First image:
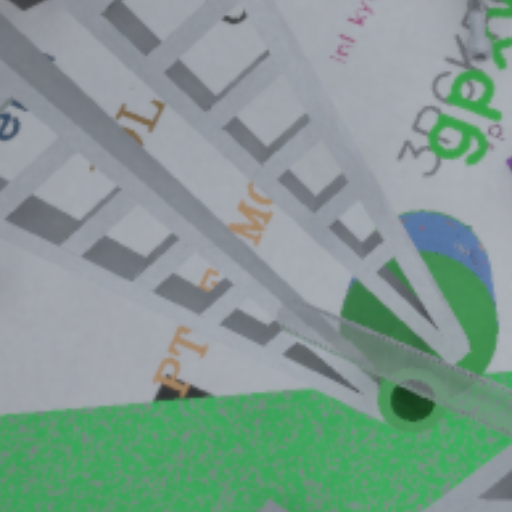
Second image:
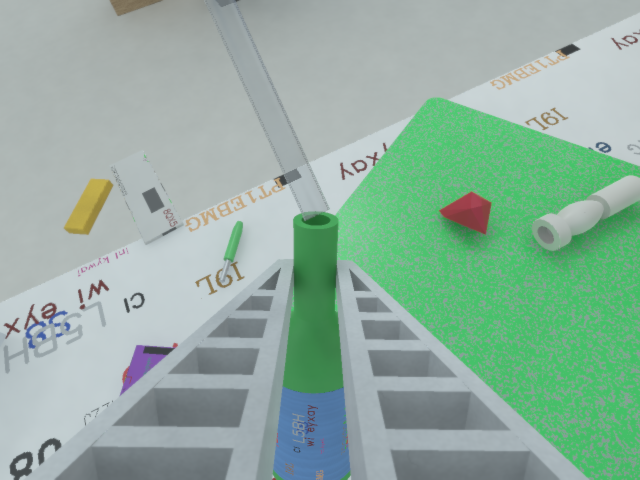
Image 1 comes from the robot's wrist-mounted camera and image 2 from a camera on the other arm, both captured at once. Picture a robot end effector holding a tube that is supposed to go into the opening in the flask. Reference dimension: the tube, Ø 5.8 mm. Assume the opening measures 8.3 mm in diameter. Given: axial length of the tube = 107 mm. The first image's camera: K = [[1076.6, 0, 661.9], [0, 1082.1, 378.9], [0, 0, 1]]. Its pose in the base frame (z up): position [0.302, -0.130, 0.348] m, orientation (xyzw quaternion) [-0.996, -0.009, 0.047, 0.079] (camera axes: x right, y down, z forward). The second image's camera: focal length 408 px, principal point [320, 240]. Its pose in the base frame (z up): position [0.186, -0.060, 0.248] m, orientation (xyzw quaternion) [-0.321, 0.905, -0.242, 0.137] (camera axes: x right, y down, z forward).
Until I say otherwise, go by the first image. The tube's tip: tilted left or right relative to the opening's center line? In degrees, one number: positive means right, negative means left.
-33
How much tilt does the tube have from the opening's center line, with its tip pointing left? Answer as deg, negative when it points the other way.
33
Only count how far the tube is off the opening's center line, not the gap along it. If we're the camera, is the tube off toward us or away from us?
toward us
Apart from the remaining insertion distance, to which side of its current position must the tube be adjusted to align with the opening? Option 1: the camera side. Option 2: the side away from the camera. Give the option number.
2
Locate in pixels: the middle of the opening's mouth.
[412, 400]
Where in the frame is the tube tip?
[293, 315]
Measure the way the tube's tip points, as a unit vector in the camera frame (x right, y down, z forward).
[-0.70, -0.25, 0.66]
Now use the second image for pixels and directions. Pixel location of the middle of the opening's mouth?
[315, 219]
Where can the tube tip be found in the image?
[317, 214]
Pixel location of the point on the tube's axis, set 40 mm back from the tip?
[236, 37]
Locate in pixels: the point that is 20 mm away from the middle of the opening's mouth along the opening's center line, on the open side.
[317, 149]
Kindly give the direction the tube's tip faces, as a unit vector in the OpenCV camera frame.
[0.41, 0.91, 0.04]
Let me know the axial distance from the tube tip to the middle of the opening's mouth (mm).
12.8 mm
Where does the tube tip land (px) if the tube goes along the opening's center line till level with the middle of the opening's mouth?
[316, 268]
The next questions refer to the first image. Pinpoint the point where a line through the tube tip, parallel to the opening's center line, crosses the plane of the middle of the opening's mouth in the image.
[303, 295]
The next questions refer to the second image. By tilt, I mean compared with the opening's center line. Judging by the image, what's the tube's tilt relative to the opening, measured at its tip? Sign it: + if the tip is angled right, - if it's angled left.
26°
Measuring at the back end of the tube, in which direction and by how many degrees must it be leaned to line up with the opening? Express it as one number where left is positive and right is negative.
-26°
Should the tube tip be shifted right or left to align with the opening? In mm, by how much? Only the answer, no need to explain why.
left, 0.3 mm
